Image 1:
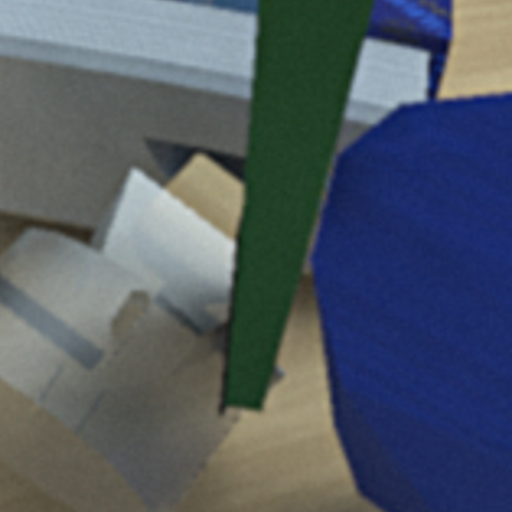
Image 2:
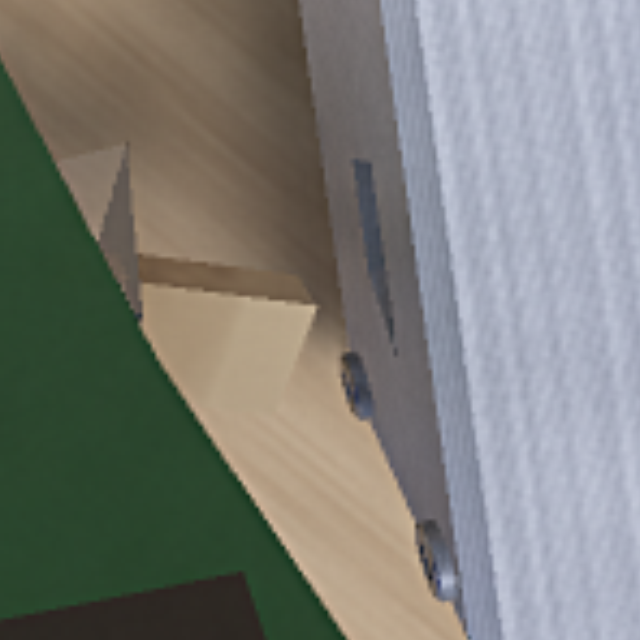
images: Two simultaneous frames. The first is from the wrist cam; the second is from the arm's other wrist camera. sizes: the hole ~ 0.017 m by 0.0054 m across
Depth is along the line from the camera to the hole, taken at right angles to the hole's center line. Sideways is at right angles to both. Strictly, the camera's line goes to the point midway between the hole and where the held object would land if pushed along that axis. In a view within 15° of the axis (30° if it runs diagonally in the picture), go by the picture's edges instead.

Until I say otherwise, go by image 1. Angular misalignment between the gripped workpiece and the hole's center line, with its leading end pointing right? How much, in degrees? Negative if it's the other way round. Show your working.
Leading end at [239, 197]
30 mm back along its center line: [122, 333]
If it were straight, that would be at [199, 342]
The difference has a component of 76.6 px left
At about 9.21 px/mm, that's 76.6 / 9.21 = 8.3 mm
Its back end leans asin(8.3 / 30) = 16° that way, so its leading end points right
Answer: 16
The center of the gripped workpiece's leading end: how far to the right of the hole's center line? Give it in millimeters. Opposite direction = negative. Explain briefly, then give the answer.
Leading end at [239, 197], hole at [203, 166]
Gap along the axis ≈ 7.8 mm
Pushed straight in, it lands at [248, 166]
Its miss has a component of 43.4 px right
Scale that way ≈ 7.76 px/mm
Offset = 43.4 / 7.76 = 5.6 mm
Answer: 5.6
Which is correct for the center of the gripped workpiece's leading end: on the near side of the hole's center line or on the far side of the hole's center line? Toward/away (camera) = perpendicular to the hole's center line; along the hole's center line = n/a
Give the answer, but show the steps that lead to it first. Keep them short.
Image 1: leading end at [239, 197], hole at [203, 166]
Image 2: leading end at [291, 336], hole at [372, 238]
Let g be the gap along the axis, d the offset away from image 1's camera, and s the offset to the right in image 1
s ≈ 5.6 mm
In image 1 it looks 2.3 mm out along the axis: 0.53 g + 0.85 d - 0.03 s = 2.3
In image 2 it looks 8.2 mm out along the axis: 0.98 g + 0.14 d + 0.14 s = 8.2
Solving: g = 7.9 mm, d = -2.0 mm
Answer: Near side
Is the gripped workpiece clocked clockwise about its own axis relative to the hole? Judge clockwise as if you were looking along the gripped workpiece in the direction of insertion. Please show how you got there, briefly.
Across its leading end, its midline runs from [196, 164] to [282, 230]
Matched to the hole, that would run from [191, 178] to [288, 216]
So it's rolled about 21° clockwise
Answer: Yes
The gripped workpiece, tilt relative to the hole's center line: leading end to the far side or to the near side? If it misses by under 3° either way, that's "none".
Near side
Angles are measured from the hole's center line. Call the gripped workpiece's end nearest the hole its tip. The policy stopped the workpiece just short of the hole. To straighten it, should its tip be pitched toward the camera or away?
Its tip should be pitched away from the camera.
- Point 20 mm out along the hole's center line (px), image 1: [175, 250]
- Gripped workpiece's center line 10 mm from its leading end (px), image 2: [166, 319]
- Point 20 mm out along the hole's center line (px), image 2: [126, 285]
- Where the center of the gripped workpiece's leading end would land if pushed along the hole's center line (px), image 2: [388, 317]
